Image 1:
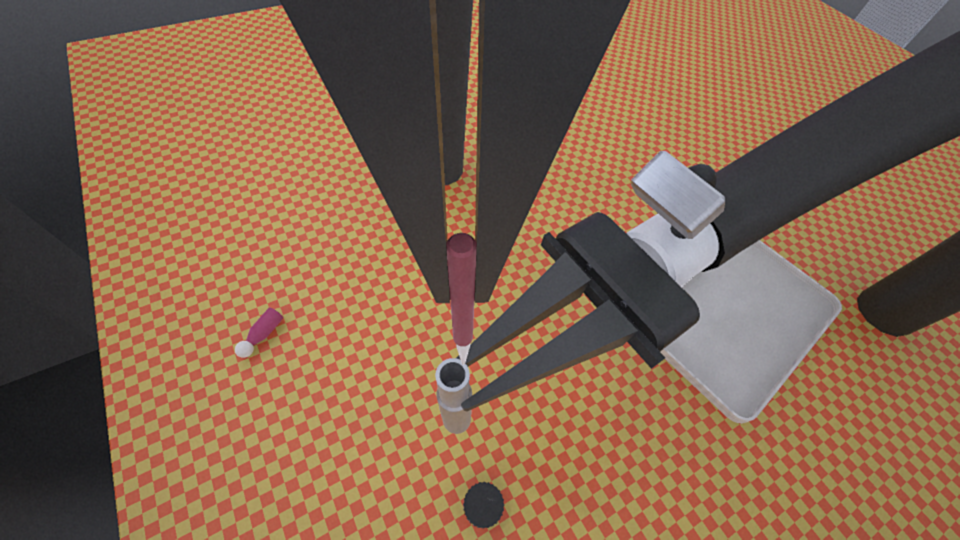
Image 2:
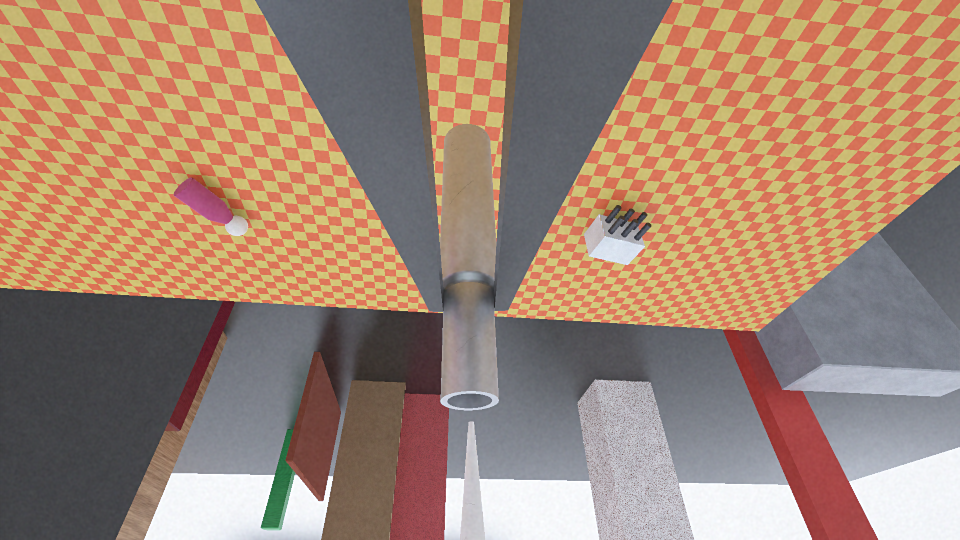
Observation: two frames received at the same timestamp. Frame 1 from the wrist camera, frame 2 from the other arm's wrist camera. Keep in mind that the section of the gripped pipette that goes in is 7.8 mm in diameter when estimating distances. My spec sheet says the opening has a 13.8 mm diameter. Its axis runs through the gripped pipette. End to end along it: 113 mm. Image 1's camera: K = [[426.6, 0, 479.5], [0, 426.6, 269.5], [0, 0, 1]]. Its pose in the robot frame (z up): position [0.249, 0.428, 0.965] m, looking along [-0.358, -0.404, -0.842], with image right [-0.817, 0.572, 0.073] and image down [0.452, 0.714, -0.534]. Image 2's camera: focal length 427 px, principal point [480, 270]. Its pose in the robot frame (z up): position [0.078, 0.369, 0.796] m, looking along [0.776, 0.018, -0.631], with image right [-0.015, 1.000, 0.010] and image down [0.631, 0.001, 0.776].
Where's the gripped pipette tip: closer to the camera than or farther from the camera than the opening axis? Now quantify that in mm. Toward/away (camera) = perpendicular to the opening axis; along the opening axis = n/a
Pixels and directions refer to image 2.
7 mm closer
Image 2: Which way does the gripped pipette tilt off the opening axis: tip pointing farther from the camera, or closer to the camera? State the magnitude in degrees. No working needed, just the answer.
0.0 degrees
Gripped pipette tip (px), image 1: [463, 363]
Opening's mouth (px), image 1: [452, 374]
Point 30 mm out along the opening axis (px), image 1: [450, 356]
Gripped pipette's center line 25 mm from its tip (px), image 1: [463, 347]
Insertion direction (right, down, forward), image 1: [-0.03, 0.49, 0.87]
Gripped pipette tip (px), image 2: [471, 422]
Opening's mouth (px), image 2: [469, 401]
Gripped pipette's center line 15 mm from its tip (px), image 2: [471, 480]
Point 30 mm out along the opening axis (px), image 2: [470, 513]
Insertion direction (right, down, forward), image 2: [-0.02, -0.81, 0.58]
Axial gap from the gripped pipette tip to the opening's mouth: 8 mm
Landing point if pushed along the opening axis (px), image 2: [470, 393]
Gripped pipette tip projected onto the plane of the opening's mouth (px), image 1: [463, 368]
